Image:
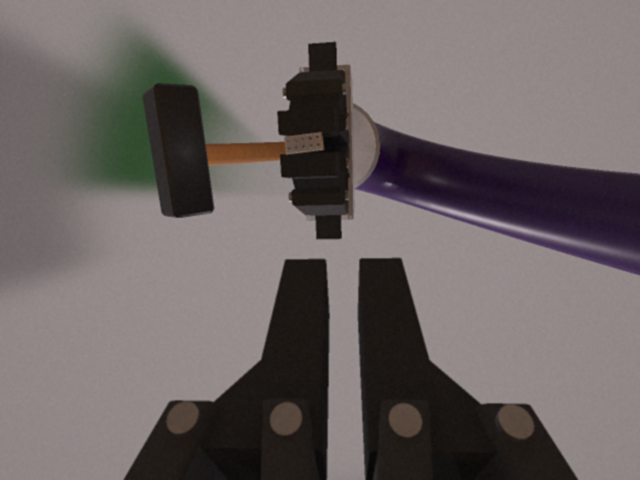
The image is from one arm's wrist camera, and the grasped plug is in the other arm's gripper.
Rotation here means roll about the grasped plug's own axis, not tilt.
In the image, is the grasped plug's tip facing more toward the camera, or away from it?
Toward
